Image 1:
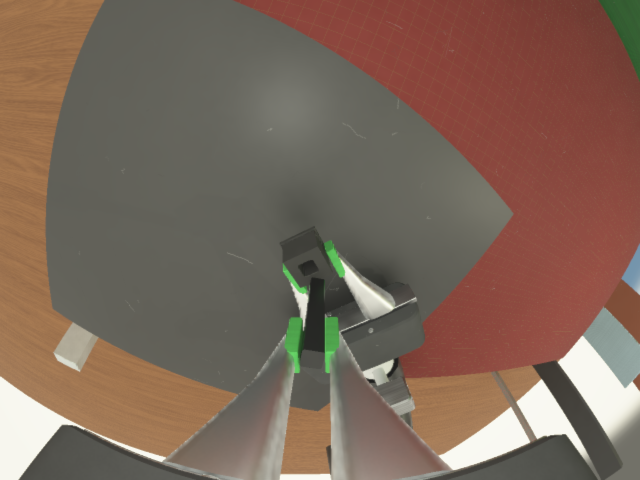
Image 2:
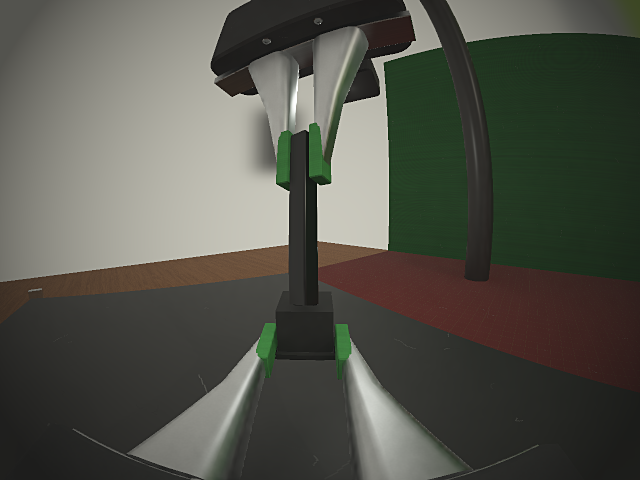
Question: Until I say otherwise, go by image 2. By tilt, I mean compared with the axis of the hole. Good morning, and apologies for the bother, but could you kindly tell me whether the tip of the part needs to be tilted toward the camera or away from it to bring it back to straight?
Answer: Away
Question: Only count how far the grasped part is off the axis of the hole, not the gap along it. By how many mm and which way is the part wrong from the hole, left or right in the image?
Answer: 1 mm left
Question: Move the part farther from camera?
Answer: Yes
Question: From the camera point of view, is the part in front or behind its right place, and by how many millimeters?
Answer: In front, 13 mm
